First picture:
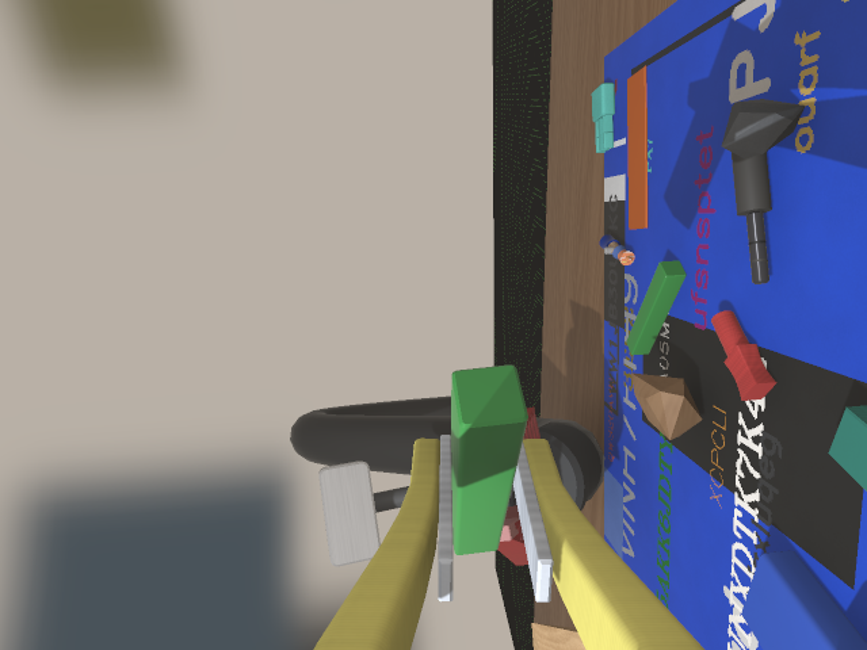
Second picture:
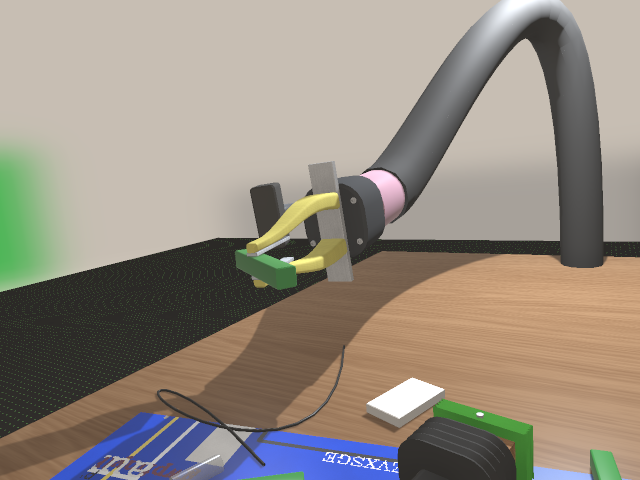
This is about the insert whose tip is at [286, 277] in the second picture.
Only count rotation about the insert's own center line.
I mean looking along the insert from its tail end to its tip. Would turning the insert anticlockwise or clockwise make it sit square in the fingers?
clockwise
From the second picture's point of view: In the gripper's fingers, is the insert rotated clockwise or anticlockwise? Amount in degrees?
clockwise, 7 degrees
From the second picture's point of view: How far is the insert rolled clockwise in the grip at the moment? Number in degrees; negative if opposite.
7
